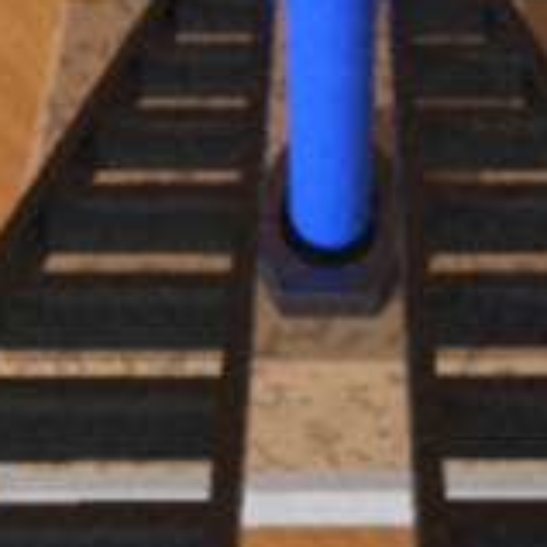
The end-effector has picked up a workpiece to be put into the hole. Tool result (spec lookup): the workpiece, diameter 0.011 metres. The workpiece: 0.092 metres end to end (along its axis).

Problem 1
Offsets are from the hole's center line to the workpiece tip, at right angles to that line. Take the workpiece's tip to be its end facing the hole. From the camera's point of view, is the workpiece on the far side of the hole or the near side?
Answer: The far side
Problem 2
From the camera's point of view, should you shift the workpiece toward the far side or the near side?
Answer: The near side
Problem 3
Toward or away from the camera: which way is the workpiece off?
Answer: Away from the camera
